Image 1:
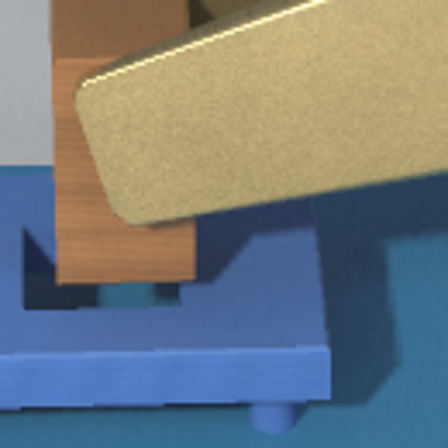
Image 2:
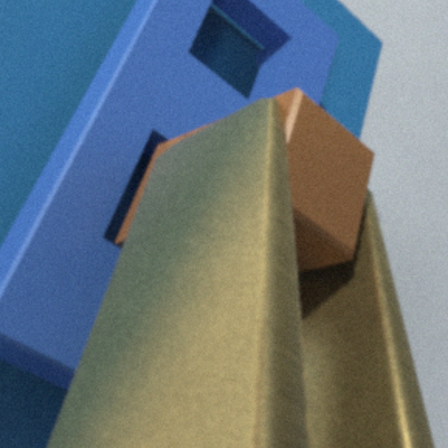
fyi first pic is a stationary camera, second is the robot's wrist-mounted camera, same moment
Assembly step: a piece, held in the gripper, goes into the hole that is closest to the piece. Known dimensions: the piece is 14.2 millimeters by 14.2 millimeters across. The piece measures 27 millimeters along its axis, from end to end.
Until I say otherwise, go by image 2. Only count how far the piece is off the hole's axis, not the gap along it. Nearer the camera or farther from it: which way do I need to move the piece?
Farther from it.

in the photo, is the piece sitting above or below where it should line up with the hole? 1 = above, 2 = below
2

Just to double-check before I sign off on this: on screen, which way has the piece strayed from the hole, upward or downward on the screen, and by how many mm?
Downward, 1 mm

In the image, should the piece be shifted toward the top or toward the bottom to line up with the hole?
Toward the top
